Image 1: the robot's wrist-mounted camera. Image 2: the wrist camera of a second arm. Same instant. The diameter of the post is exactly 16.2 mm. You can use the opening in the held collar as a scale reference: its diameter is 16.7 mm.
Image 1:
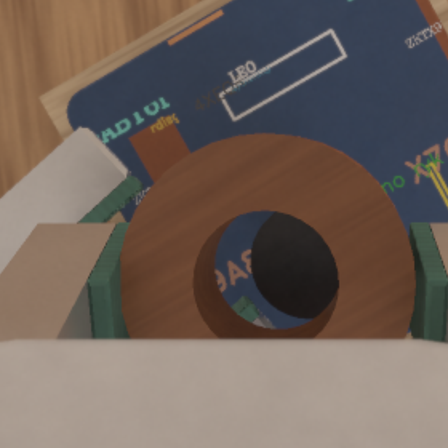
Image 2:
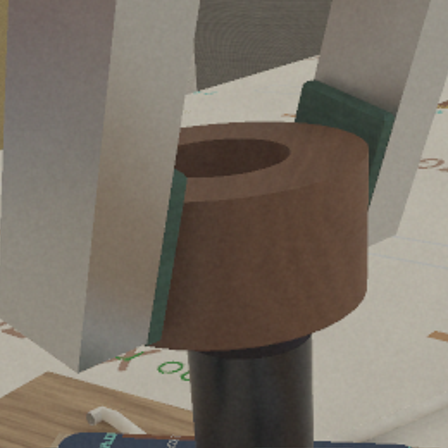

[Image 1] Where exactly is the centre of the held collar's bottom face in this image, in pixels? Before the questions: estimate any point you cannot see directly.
(278, 266)

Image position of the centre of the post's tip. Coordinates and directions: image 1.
(308, 260)

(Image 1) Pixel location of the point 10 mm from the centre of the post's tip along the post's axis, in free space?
(305, 270)

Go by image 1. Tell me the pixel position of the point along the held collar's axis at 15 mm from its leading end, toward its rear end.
(266, 282)

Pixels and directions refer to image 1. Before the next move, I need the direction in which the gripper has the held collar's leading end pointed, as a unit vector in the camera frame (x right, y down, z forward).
[0.06, -0.11, 0.99]

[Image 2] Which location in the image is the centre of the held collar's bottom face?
(226, 293)

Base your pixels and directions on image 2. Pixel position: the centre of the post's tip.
(248, 332)

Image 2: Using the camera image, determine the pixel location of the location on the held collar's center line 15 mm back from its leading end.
(217, 168)

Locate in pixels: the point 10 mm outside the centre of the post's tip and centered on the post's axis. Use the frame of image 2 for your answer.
(244, 256)

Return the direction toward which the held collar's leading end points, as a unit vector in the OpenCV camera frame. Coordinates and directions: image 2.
[0.09, 0.84, 0.53]

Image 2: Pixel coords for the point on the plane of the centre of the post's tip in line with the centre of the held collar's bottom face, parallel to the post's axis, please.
(229, 342)

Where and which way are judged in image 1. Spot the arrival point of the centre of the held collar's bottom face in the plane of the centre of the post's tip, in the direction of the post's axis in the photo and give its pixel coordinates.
(282, 260)

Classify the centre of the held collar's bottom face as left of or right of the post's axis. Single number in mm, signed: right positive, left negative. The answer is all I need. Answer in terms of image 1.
-3.7

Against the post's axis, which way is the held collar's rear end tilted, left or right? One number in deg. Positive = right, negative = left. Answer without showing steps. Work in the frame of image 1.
0

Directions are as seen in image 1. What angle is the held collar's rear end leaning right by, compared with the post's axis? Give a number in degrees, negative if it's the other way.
0

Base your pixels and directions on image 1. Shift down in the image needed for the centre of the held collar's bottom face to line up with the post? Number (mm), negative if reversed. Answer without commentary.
0.1

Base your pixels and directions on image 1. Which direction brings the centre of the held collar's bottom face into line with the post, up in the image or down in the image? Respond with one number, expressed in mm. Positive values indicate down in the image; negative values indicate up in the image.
0.1

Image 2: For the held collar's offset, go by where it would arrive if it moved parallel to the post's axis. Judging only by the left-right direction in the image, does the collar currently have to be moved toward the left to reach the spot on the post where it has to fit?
No

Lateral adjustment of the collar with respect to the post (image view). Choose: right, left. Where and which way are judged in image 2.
Right
